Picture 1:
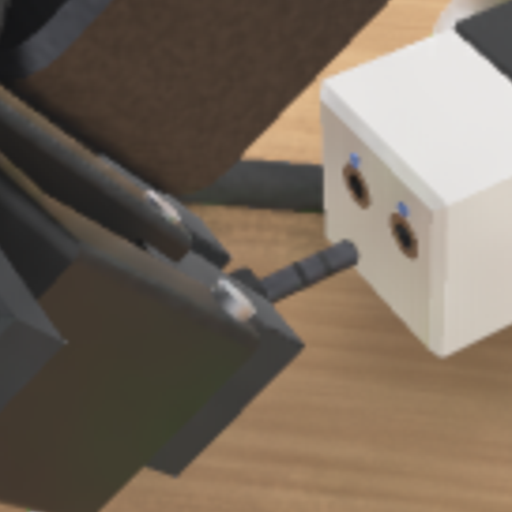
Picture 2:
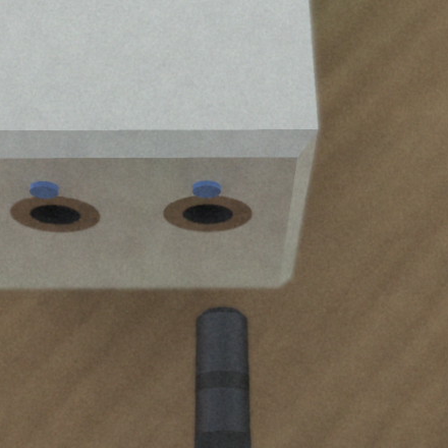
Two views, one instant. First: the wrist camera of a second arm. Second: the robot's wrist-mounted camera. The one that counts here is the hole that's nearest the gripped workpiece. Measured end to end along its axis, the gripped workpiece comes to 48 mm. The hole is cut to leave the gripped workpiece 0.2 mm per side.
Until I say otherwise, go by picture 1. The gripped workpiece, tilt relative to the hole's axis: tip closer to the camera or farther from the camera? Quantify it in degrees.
0°

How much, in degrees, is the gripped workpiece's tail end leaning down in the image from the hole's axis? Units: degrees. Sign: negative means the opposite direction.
1

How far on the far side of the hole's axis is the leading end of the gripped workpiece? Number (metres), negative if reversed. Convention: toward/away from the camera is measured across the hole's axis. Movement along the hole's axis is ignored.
-0.0027

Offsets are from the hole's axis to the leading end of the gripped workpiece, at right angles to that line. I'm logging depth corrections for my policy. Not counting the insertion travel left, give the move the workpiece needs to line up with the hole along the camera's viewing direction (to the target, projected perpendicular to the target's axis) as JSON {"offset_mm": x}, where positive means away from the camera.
{"offset_mm": 2.7}
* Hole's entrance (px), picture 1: (404,235)
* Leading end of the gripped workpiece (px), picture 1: (354,250)
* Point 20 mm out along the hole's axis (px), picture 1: (269,297)
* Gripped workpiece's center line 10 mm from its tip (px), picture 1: (285,282)
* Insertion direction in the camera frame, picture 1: [0.83, -0.41, 0.39]
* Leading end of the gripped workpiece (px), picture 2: (221,312)
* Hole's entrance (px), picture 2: (207,214)
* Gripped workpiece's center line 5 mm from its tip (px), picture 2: (222,390)
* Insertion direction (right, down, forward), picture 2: [0.00, -0.83, 0.56]
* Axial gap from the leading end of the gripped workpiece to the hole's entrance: 0.0082 m
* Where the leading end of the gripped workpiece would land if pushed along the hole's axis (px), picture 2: (221,198)
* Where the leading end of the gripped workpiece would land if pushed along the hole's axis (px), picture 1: (408,225)

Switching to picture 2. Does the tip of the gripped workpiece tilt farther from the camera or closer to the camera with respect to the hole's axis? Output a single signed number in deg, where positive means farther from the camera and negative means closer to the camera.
-1
